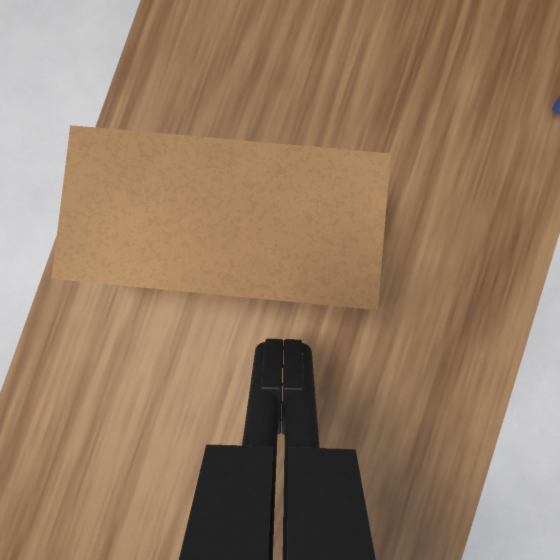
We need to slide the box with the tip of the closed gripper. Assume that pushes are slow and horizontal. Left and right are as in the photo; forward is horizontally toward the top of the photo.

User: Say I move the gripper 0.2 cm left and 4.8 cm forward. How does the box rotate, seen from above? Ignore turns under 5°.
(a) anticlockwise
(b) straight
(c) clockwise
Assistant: a
